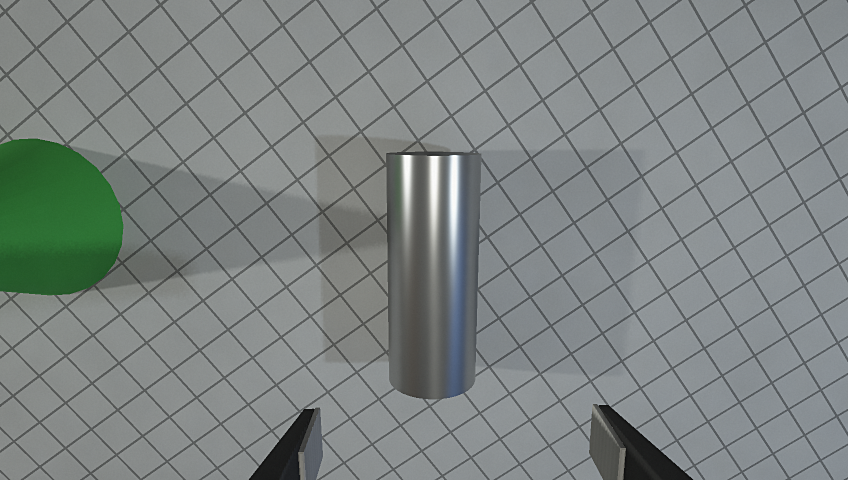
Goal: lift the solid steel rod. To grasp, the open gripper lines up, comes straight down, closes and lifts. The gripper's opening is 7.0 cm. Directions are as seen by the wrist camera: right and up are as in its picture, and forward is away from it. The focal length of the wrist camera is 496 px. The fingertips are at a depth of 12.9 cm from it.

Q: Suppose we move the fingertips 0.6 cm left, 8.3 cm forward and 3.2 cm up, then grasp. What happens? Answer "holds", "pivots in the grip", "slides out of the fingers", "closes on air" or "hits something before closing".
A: slides out of the fingers
